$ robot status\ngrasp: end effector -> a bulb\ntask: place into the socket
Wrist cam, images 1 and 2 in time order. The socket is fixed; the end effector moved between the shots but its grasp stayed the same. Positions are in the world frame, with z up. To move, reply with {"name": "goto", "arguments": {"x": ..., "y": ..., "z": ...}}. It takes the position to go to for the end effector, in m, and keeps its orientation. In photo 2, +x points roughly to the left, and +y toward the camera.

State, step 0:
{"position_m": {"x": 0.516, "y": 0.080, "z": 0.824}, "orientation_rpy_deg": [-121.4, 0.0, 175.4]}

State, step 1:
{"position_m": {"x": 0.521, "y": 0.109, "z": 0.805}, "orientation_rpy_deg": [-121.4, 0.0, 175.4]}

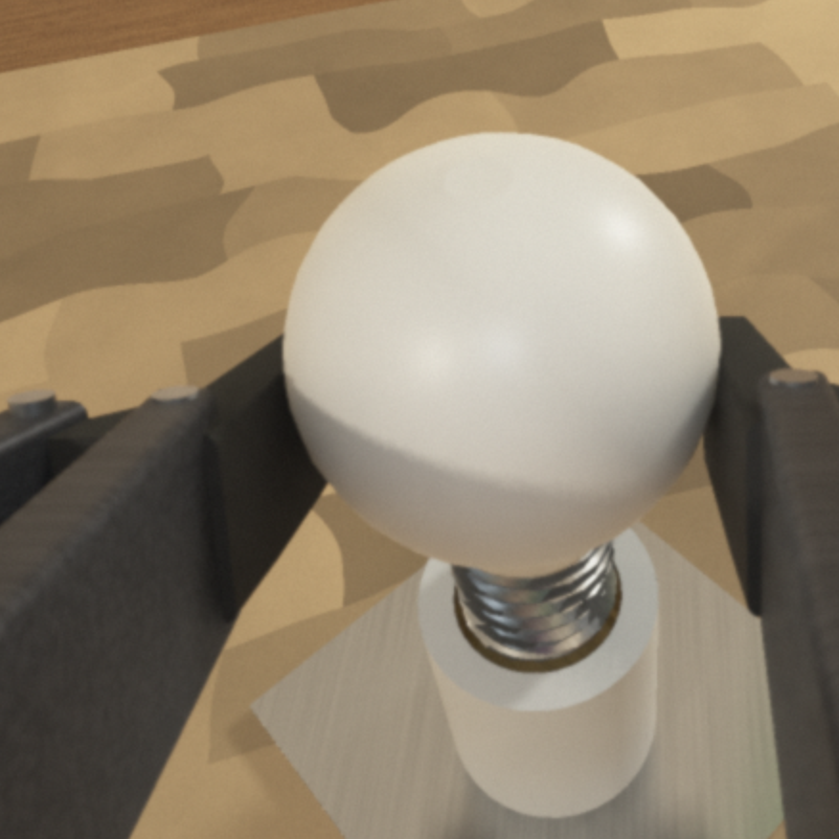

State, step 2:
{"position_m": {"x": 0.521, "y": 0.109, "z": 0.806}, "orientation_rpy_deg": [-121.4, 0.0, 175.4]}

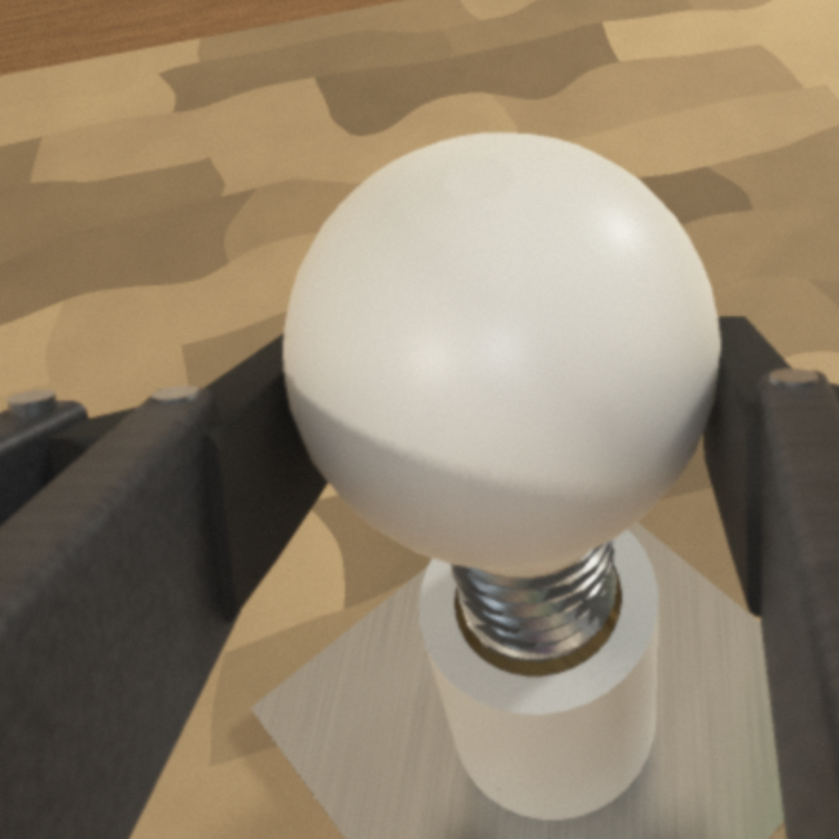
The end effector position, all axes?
{"x": 0.521, "y": 0.109, "z": 0.806}

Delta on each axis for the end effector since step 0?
{"x": 0.005, "y": 0.029, "z": -0.018}

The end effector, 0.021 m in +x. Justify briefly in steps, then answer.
Now at {"x": 0.521, "y": 0.109, "z": 0.806}
Move by {"x": 0.021, "y": 0.000, "z": 0.000}
x: 0.521 + 0.021 = 0.542
y: 0.109 + 0.000 = 0.109
z: 0.806 + 0.000 = 0.806
Final answer: {"name": "goto", "arguments": {"x": 0.542, "y": 0.109, "z": 0.806}}

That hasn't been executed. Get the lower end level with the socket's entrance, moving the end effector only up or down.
{"name": "goto", "arguments": {"x": 0.521, "y": 0.109, "z": 0.805}}
